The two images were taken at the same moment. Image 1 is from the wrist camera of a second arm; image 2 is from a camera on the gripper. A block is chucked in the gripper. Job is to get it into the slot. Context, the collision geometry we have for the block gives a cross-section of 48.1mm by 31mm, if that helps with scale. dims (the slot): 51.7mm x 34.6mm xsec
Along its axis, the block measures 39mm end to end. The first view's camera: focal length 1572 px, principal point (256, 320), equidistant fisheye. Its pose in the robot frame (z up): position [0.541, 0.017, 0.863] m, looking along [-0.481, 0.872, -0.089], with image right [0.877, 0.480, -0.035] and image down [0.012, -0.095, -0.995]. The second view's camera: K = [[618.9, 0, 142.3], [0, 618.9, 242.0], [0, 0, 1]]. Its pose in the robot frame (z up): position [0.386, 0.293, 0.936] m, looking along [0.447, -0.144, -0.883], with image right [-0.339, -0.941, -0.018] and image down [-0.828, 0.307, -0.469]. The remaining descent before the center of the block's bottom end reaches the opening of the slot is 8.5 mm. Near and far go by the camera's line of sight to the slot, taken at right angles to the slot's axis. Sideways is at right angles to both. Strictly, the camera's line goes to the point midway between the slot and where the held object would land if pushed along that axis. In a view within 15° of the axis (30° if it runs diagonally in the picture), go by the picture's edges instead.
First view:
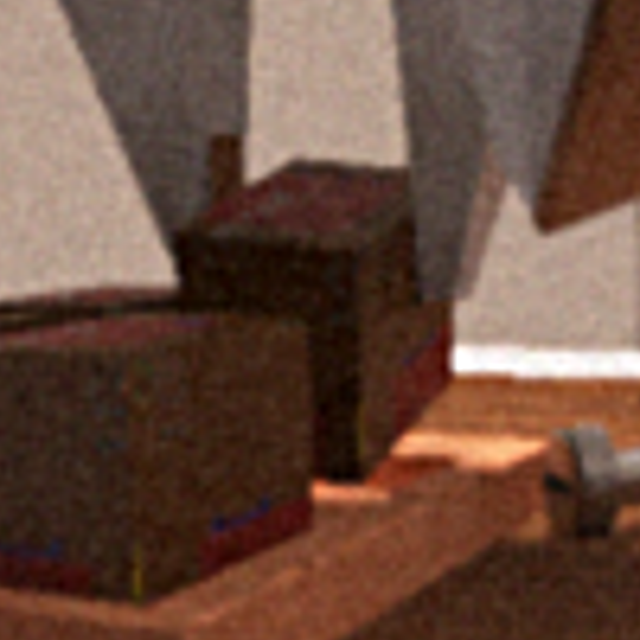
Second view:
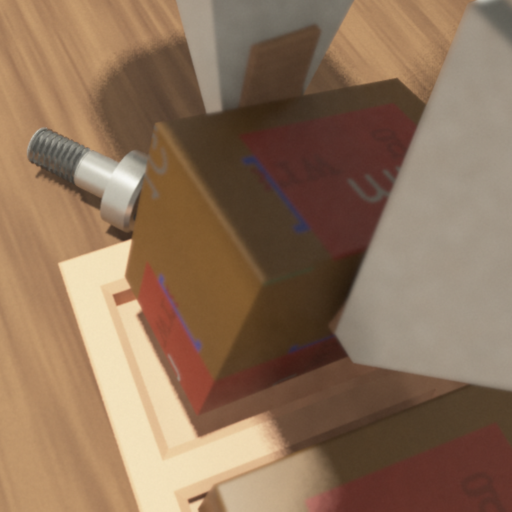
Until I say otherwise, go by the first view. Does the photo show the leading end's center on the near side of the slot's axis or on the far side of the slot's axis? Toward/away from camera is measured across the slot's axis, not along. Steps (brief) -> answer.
The first view: leading end at (325, 419), slot at (330, 466)
The second view: leading end at (266, 305), slot at (254, 322)
Let g be the gap along the axis, d the offset away from the first view's camera, and s the offset to the right in the first view
s ≈ -0.6 mm
In the first view it looks 8.1 mm out along the axis: 0.98 g + 0.18 d = 8.1
In the second view it looks 3.9 mm out along the axis: 0.38 g - 0.87 d + 0.3 s = 3.9
Solving: g = 8.4 mm, d = -1.0 mm
Answer: Near side
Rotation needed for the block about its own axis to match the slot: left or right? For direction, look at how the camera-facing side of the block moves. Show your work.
Across its leading end, its midline runs from (245, 406) to (408, 432)
Matched to the slot, that would run from (248, 404) to (406, 435)
So it's rolled about 4° right
Answer: Left
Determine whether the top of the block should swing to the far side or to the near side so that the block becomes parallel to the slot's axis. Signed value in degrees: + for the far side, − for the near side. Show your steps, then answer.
If it were straight, the block would be seen about 81° from end-on
It's seen about 66° from end-on
Its top leans 81 - 66 = 15° to the near side, so its leading end points to the far side
Answer: 15
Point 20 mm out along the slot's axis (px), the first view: (326, 351)
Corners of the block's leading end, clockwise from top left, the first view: (185, 459), (297, 360), (450, 382), (359, 490)
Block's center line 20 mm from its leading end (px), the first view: (325, 309)
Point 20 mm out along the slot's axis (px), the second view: (270, 283)
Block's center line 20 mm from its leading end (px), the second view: (299, 241)
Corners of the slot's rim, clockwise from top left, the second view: (111, 290), (326, 218), (406, 356), (168, 447)
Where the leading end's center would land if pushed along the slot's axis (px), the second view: (259, 321)
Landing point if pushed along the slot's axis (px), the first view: (326, 467)
